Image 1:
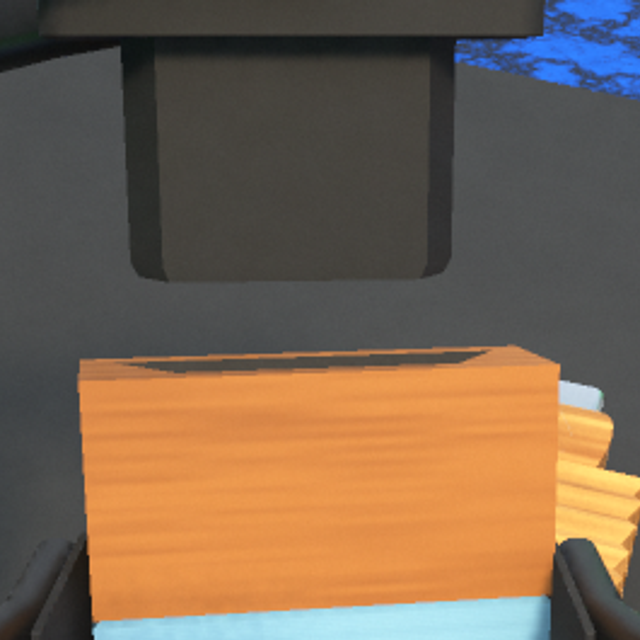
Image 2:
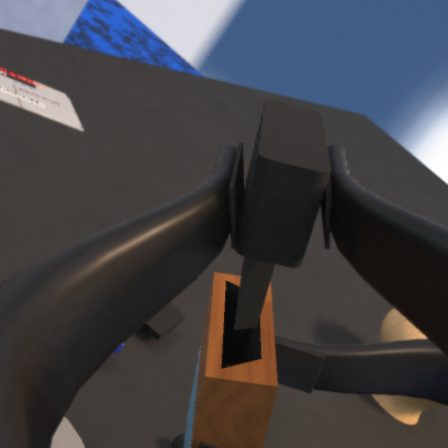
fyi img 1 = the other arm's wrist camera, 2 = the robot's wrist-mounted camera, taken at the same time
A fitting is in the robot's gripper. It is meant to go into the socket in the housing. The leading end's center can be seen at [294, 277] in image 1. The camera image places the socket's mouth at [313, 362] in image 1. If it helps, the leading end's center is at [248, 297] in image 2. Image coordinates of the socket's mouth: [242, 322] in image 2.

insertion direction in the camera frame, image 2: [-0.19, 0.92, 0.35]
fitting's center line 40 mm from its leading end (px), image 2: [292, 137]
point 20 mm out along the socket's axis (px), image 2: [257, 248]
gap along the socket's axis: 7.9 mm
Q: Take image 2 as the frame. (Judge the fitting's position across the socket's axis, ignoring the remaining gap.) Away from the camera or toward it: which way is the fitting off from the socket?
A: toward
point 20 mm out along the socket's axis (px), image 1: [309, 142]
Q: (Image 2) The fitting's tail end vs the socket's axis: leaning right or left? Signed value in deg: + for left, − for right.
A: -3
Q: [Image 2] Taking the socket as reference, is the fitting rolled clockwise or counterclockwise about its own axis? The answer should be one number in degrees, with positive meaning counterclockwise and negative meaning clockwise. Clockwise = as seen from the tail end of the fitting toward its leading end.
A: -4
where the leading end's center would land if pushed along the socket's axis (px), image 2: [242, 326]
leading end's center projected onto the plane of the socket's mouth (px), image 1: [295, 362]
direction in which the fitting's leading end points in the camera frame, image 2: [-0.24, 0.91, 0.35]
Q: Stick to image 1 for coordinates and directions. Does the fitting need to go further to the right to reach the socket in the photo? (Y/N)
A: Y
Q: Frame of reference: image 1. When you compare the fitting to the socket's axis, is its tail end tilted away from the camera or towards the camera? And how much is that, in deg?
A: towards, 3°
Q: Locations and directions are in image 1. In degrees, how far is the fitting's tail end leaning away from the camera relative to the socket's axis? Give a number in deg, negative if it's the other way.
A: -3
